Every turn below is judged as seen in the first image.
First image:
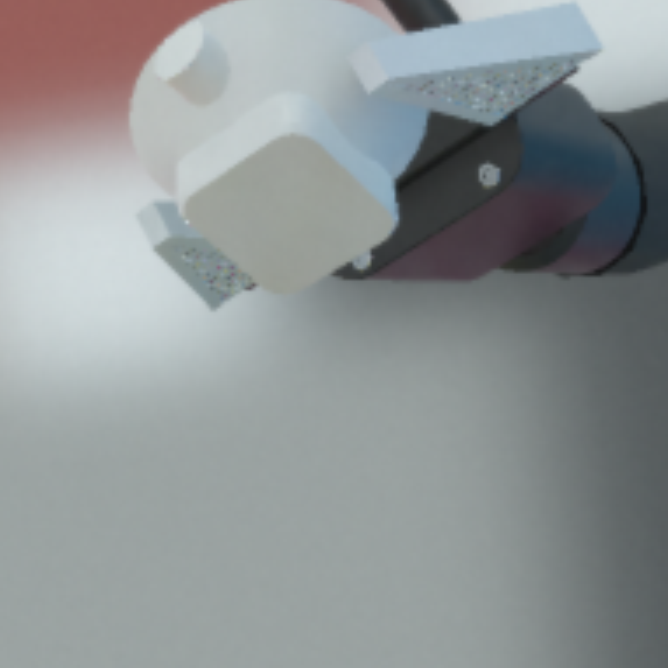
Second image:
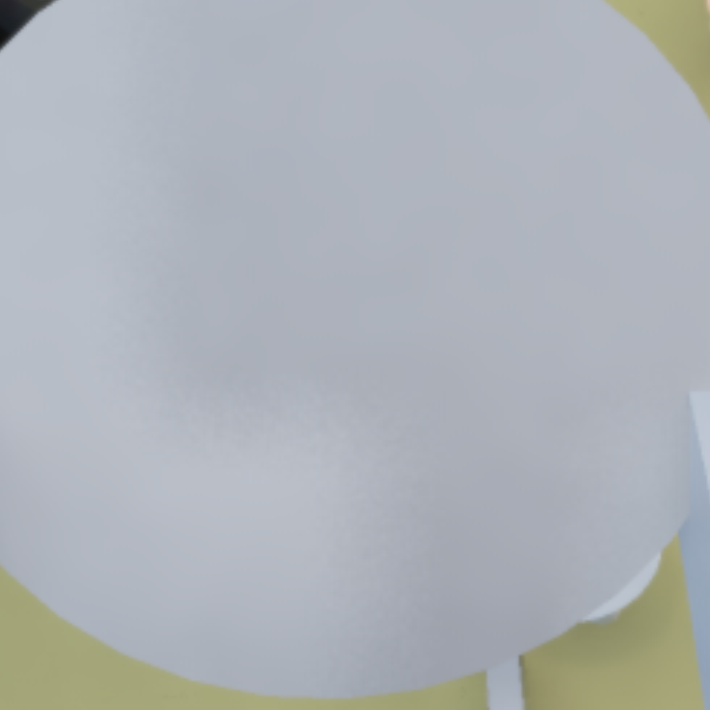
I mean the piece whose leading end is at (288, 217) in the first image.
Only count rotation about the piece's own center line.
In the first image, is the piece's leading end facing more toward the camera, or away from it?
Toward
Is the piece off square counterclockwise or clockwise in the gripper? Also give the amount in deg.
2 degrees clockwise
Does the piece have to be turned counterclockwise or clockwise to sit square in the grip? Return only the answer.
Counterclockwise
